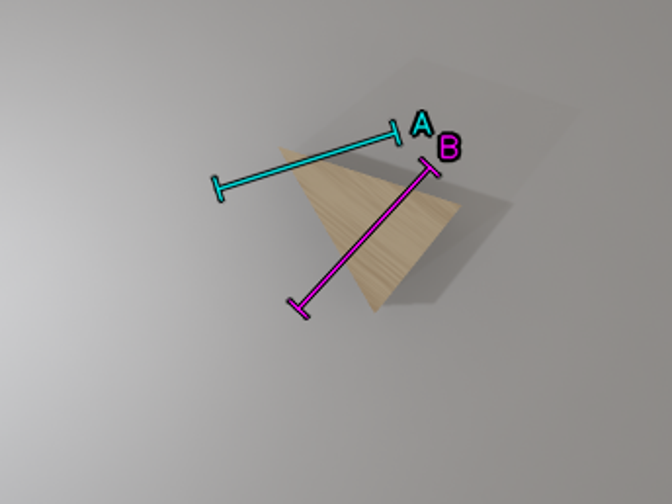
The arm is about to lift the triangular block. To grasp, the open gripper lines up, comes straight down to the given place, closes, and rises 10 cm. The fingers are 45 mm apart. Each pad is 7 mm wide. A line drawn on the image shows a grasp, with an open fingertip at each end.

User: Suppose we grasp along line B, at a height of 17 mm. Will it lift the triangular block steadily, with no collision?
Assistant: Yes.
